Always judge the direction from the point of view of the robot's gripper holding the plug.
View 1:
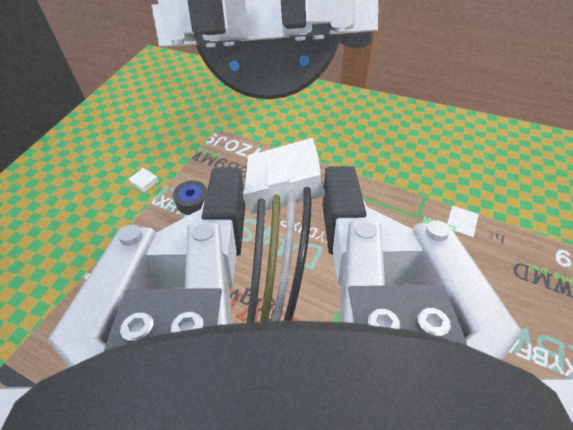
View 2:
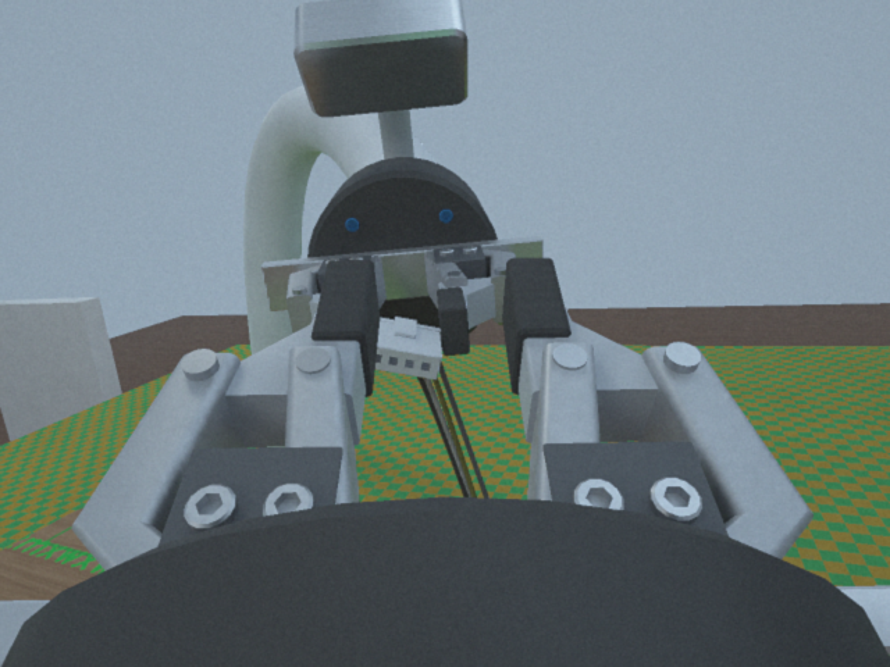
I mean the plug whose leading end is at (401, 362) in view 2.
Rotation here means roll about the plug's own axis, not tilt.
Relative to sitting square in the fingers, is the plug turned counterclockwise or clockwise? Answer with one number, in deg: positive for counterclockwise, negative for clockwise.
17
